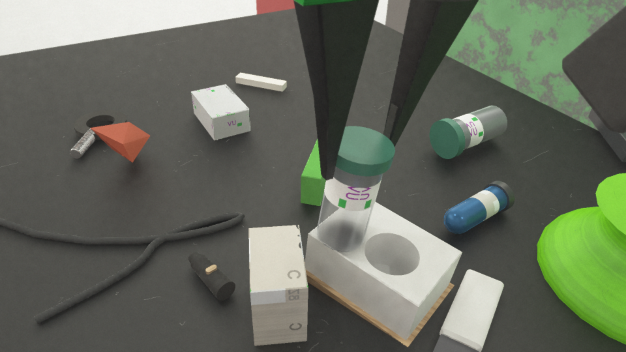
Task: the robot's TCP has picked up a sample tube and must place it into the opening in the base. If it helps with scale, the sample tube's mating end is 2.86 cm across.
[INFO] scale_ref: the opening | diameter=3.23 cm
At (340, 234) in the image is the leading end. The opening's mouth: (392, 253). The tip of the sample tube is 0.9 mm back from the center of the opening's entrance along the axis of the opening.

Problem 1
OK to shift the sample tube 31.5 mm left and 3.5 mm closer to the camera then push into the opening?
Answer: No. That move goes the wrong way. Tilt the sample tube's rear end 2.2° left and 2.4° closer to the camera, pivoting on its leading end. Shift the sample tube 31.5 mm right and 3.5 mm closer to the camera. Then guide it straight in.
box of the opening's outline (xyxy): [364, 233, 419, 275]
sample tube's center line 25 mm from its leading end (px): (347, 203)
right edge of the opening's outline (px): (419, 260)
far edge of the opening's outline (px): (395, 234)
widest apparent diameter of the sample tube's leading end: 44 px
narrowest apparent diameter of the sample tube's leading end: 30 px
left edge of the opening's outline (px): (364, 246)
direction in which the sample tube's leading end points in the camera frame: [-0.13, 0.78, 0.61]
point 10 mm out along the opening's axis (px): (395, 241)
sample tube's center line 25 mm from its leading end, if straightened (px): (345, 203)
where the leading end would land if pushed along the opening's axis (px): (340, 235)
